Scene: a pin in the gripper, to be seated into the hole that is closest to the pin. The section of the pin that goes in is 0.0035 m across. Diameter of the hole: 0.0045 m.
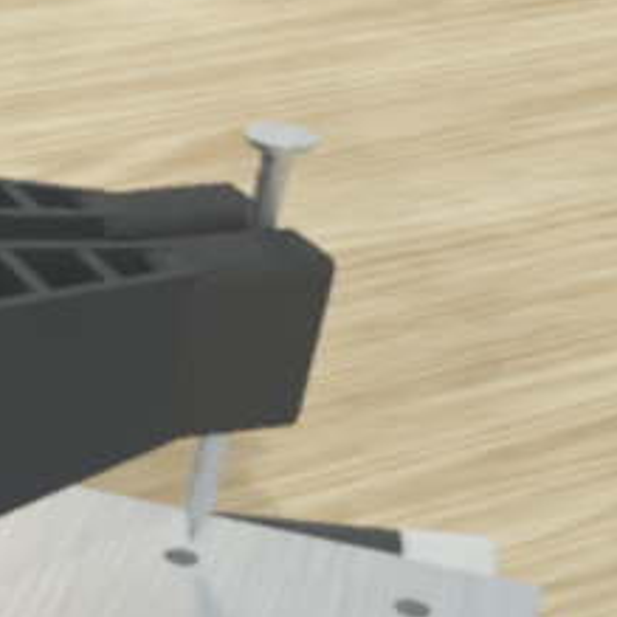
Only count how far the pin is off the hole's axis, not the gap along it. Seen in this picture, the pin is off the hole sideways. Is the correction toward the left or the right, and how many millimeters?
Toward the left, 0.7 mm

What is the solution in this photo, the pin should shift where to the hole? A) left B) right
A

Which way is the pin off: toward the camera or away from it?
Away from the camera, 1.5 mm.

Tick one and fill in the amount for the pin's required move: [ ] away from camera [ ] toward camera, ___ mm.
Toward camera, 1.5 mm
